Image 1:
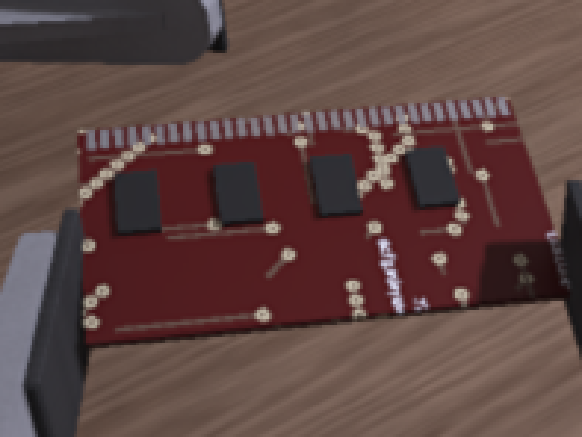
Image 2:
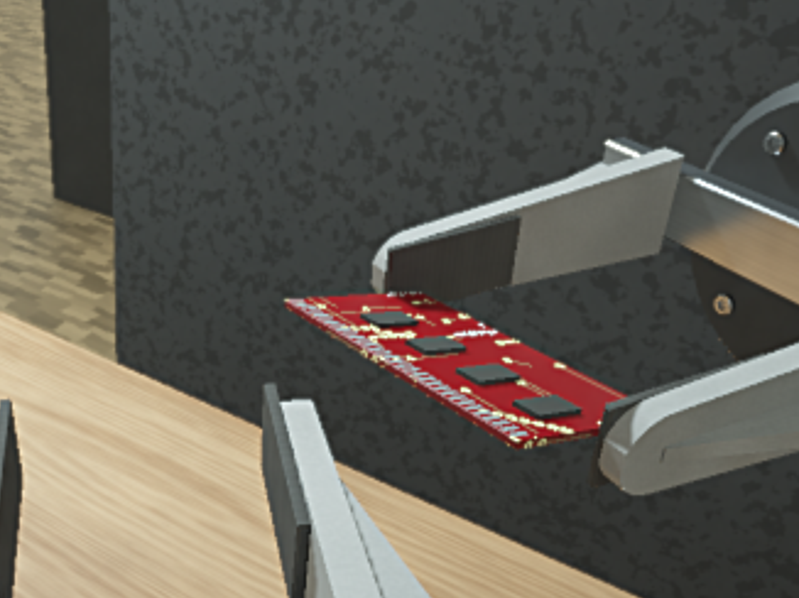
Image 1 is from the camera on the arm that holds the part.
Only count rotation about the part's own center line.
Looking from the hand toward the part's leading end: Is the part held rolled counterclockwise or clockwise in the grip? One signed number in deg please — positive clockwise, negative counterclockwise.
+5
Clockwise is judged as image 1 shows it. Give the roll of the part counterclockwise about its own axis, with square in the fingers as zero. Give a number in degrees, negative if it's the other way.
-5
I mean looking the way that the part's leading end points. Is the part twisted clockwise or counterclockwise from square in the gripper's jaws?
Clockwise
